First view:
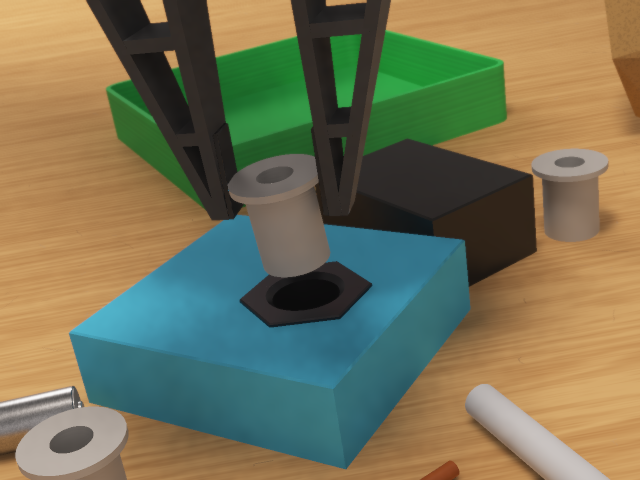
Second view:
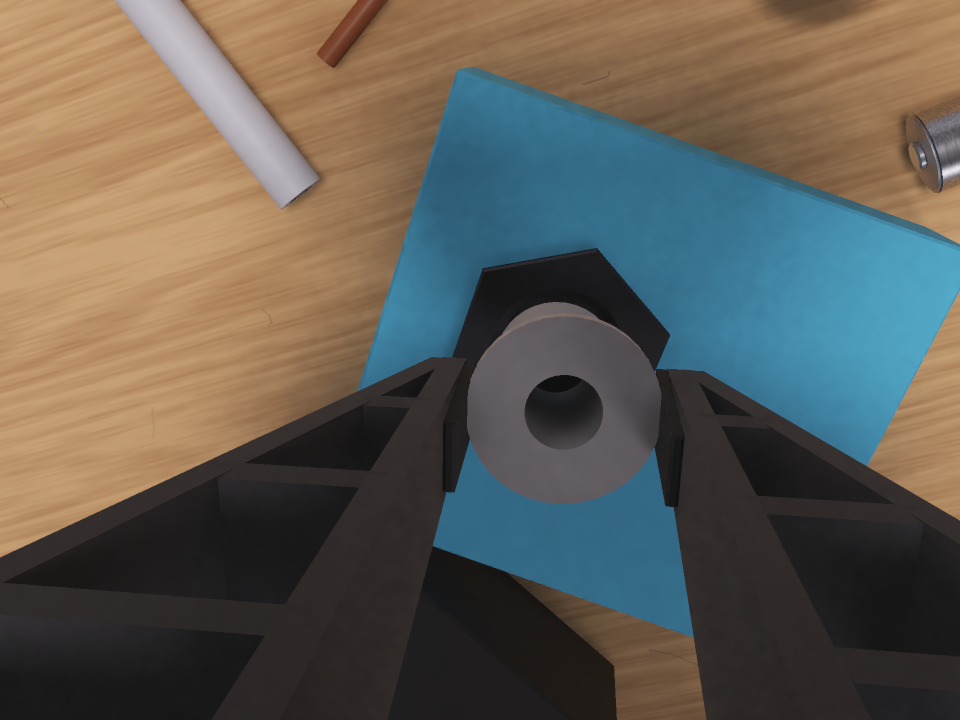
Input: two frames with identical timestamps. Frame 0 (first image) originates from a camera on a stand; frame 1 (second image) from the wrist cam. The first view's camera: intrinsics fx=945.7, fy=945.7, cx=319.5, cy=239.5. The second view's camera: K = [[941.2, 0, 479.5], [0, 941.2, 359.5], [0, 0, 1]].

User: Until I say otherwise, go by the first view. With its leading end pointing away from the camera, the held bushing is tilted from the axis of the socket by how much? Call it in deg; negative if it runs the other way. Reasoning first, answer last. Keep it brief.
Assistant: Leading end at (296, 259)
20 mm back along its center line: (279, 194)
If it were straight, that would be at (285, 192)
The difference has a component of 1.1 px nearer to the camera
At about 1.39 px/mm, that's 1.1 / 1.39 = 0.8 mm
Its back end leans asin(0.8 / 20) = 2° that way, so its leading end points further from the camera
Answer: 2
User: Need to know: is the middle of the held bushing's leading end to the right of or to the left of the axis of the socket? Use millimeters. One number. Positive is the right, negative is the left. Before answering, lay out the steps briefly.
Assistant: Leading end at (296, 259), socket at (305, 290)
Gap along the axis ≈ 11.3 mm
Pushed straight in, it lands at (302, 294)
Its miss has a component of 2.9 px to the left
Scale that way ≈ 3.55 px/mm
Offset = 2.9 / 3.55 = 0.8 mm
Answer: -0.8
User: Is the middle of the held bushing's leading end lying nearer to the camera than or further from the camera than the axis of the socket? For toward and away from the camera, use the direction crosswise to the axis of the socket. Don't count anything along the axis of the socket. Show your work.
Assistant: The first view: leading end at (296, 259), socket at (305, 290)
The second view: leading end at (555, 361), socket at (556, 354)
Let g be the gap along the axis, d the offset away from the first view's camera, and s the offset to the right in the first view
s ≈ -0.8 mm
In the first view it looks 8.9 mm out along the axis: 0.89 g + 0.47 d = 8.9
In the second view it looks 1.1 mm out along the axis: 0.31 g + 0.89 d + 0.33 s = 1.1
Solving: g = 11.3 mm, d = -2.4 mm
Answer: Nearer
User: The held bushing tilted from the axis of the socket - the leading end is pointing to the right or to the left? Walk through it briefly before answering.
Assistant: Leading end at (296, 259)
20 mm back along its center line: (279, 194)
If it were straight, that would be at (285, 192)
The difference has a component of 6.0 px to the left
At about 3.76 px/mm, that's 6.0 / 3.76 = 1.6 mm
Its back end leans asin(1.6 / 20) = 5° that way, so its leading end points to the right
Answer: Right
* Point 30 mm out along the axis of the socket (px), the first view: (288, 193)
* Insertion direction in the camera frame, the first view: [0.14, 0.90, 0.42]
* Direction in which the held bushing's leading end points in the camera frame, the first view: [0.21, 0.86, 0.46]
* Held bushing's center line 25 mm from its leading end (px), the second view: (563, 410)
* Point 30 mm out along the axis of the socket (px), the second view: (551, 420)
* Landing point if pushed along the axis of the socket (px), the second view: (557, 340)
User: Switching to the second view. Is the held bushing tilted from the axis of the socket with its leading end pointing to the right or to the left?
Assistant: Left
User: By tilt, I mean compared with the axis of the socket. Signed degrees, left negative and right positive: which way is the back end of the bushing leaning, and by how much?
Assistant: +4°
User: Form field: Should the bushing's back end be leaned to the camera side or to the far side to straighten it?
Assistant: The back end should be leaned 4° to the far side.
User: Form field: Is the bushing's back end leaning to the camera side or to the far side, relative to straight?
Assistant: The back end leans 4° to the camera side.
